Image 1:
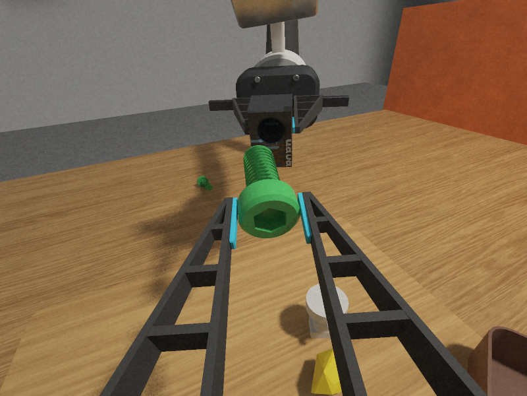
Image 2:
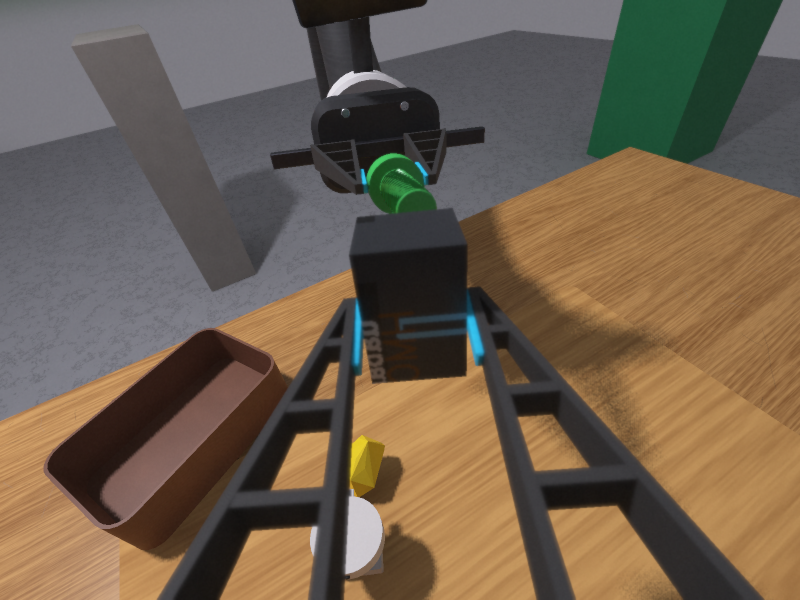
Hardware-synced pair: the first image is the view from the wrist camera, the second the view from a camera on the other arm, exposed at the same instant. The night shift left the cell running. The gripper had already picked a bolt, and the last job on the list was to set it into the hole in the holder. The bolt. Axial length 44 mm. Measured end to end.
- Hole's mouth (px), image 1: [270, 132]
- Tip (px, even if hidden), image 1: [258, 157]
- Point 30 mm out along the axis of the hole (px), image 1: [267, 159]
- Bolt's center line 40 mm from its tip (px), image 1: [268, 212]
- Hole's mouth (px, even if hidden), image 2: [408, 255]
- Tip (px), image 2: [416, 210]
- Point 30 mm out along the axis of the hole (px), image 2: [404, 218]
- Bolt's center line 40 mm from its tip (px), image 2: [394, 183]
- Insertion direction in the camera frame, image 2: [0.02, 0.54, -0.84]
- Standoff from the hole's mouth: 31 mm
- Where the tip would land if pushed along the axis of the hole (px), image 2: [423, 247]
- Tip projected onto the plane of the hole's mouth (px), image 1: [263, 129]

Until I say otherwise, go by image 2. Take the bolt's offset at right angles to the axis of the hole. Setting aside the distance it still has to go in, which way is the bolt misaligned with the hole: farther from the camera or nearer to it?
Nearer

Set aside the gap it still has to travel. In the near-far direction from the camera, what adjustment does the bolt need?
Move it farther from the camera.

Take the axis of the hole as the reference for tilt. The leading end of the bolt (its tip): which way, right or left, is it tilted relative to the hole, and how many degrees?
Right, 12°

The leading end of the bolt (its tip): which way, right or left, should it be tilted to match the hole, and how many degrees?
Left, 12°

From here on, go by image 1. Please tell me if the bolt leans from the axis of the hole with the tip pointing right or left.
Left

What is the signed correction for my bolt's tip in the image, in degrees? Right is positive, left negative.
11°
